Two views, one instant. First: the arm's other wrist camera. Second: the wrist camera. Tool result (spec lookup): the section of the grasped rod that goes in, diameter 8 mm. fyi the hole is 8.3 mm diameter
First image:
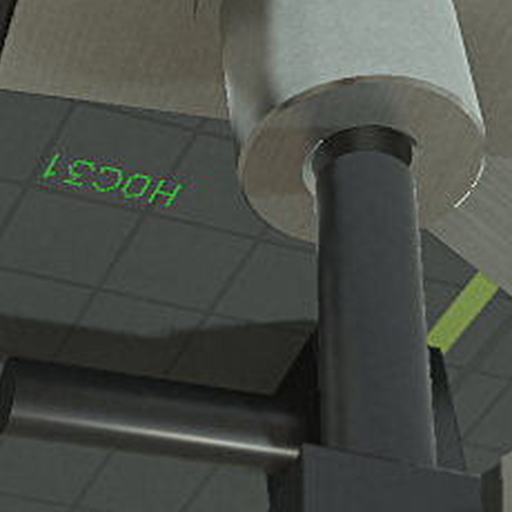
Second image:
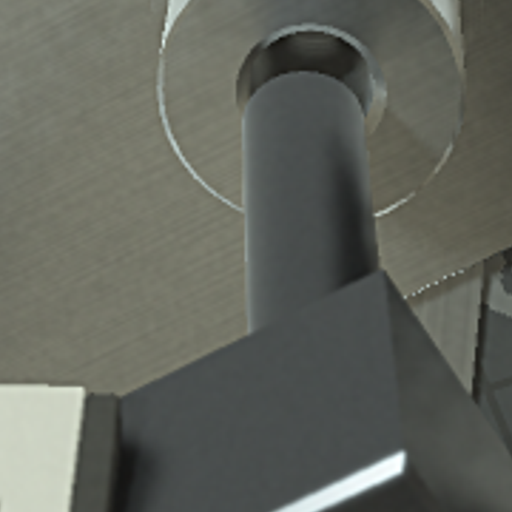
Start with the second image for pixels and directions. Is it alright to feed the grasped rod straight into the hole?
No. Tilt the grasped rod's rear end 4° left and 5° towards the camera, pivoting on its leading end. Shift the grasped rod 0.9 mm towards the camera. Then push it straight in.
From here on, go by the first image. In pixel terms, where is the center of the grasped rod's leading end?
(365, 185)
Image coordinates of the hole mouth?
(363, 167)
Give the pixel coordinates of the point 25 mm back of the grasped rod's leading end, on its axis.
(378, 450)
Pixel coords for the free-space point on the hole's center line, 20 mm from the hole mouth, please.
(400, 370)
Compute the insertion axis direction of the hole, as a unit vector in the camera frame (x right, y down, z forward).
[-0.09, -0.67, 0.74]
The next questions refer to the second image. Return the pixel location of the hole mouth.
(310, 93)
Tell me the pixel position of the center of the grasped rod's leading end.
(303, 124)
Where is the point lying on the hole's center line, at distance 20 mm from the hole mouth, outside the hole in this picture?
(304, 247)
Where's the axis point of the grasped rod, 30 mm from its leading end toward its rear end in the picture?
(323, 423)
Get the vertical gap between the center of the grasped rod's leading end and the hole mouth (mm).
2.8 mm
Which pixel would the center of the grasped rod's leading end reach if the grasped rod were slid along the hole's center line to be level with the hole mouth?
(304, 105)
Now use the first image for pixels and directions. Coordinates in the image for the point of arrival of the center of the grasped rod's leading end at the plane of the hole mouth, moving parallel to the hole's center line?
(360, 159)
